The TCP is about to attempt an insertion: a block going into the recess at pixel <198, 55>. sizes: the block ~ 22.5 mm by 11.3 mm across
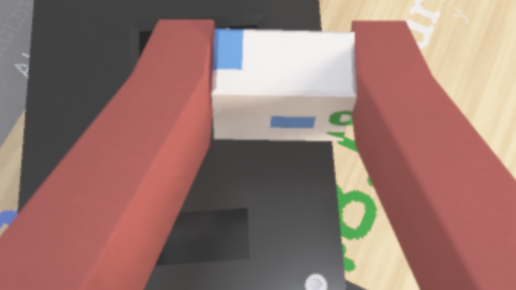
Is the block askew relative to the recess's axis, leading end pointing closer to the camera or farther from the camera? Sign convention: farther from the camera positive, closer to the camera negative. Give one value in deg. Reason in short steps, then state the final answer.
Leading end at (278, 111)
20 mm back along its center line: (284, 64)
If it were straight, that would be at (278, 70)
The difference has a component of 4.6 px farther from the camera
At about 5.89 px/mm, that's 4.6 / 5.89 = 0.8 mm
Its back end leans asin(0.8 / 20) = 2° that way, so its leading end points closer to the camera
Final answer: -2
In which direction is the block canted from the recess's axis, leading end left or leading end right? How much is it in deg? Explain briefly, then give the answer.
Leading end at (278, 111)
20 mm back along its center line: (284, 64)
If it were straight, that would be at (278, 70)
The difference has a component of 6.6 px right
At about 6.28 px/mm, that's 6.6 / 6.28 = 1.1 mm
Its back end leans asin(1.1 / 20) = 3° that way, so its leading end points left
Final answer: Left, 3°
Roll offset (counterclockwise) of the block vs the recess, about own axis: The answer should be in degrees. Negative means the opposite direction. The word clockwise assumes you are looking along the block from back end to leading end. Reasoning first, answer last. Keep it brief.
Across its leading end, its midline runs from (219, 110) to (337, 112)
Matched to the recess, that would run from (219, 113) to (337, 108)
So it's rolled about 4° clockwise
Final answer: -4
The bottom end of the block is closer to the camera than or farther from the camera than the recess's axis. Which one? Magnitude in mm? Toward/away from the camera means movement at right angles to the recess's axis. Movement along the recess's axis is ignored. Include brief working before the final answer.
Leading end at (278, 111), recess at (198, 55)
Gap along the axis ≈ 15.3 mm
Pushed straight in, it lands at (279, 136)
Its miss has a component of 91.4 px closer to the camera
Scale that way ≈ 4.75 px/mm
Offset = 91.4 / 4.75 = 19.2 mm
Final answer: Closer, 19.2 mm
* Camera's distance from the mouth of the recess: 17.7 cm
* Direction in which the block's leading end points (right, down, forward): [-0.06, 0.51, 0.86]
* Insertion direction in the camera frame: [-0.01, 0.46, 0.89]
